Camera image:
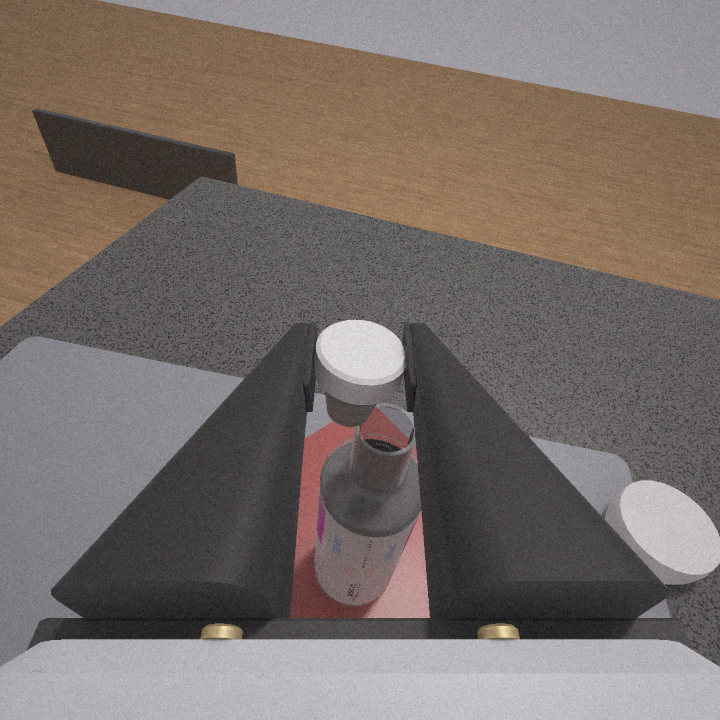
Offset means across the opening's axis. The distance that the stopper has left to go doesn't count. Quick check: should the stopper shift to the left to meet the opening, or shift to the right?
It should shift to the right.
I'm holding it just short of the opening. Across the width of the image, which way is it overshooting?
To the left.
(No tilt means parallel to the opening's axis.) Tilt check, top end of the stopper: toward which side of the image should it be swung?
Left
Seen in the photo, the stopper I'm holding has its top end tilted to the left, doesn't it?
No
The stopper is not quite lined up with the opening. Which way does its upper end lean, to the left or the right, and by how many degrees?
To the right, 4°
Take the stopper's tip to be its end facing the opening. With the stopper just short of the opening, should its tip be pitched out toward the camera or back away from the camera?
Back away from the camera
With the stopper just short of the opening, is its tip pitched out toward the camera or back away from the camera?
Out toward the camera
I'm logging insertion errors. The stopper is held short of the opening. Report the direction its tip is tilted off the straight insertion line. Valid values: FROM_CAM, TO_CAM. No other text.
TO_CAM
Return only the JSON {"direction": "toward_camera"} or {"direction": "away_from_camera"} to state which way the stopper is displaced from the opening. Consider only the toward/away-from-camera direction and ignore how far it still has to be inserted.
{"direction": "toward_camera"}
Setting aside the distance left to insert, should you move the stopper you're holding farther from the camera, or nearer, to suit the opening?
Farther
